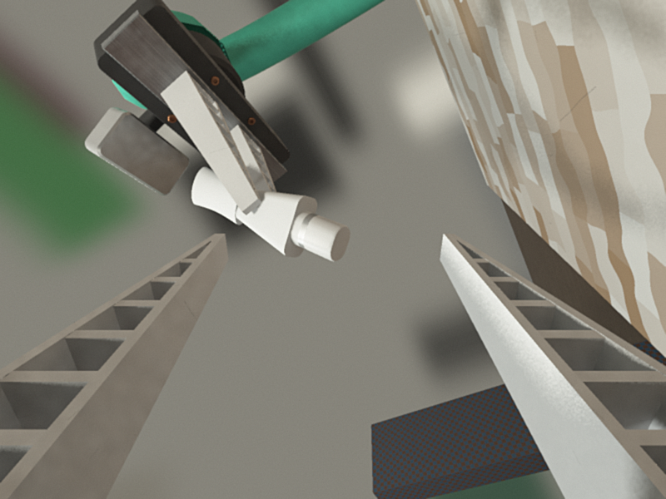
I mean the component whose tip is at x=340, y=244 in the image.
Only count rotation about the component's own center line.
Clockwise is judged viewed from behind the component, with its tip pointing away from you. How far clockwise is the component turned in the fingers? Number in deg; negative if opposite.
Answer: 20.6
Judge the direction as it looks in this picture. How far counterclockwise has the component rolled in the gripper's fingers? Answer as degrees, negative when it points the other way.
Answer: 20.6
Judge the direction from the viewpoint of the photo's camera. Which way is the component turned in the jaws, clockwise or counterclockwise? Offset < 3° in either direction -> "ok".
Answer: Counterclockwise
